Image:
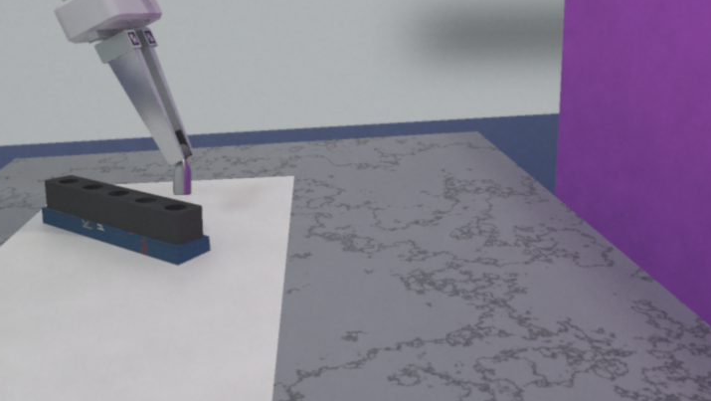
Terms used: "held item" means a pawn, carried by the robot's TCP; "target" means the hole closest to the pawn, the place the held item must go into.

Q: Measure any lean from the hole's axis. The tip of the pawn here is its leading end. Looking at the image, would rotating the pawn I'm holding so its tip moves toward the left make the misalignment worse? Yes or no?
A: Yes

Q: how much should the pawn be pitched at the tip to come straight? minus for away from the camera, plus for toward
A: -8°

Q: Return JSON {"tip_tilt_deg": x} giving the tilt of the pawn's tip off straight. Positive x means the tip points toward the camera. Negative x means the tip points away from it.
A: {"tip_tilt_deg": 8}

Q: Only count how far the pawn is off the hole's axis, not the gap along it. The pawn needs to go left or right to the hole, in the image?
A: Left

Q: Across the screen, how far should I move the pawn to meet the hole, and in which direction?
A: 6.5 mm to the left

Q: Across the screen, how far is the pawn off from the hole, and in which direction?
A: 6.5 mm to the right
